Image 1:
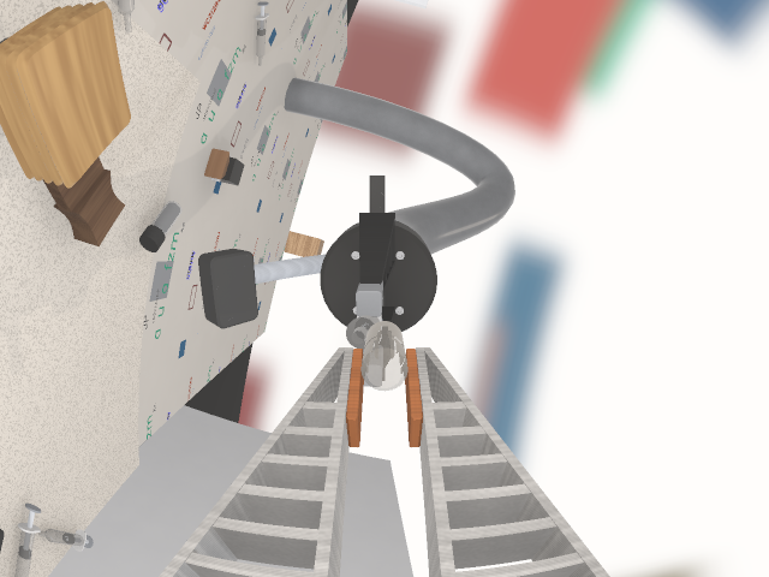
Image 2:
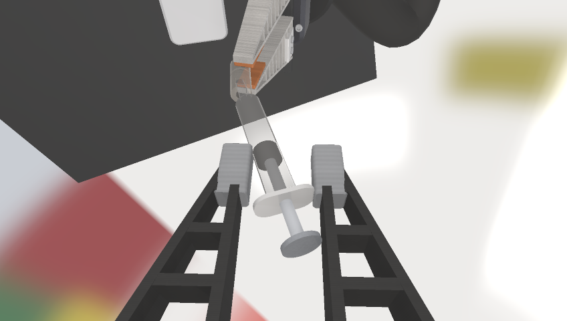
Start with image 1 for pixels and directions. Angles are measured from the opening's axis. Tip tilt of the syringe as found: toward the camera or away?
As found, the tip is tilted 11° toward the camera.
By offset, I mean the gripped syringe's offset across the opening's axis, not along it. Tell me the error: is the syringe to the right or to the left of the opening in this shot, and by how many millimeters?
To the left, 7 millimeters
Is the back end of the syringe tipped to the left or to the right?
right
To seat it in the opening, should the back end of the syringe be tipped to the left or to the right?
left
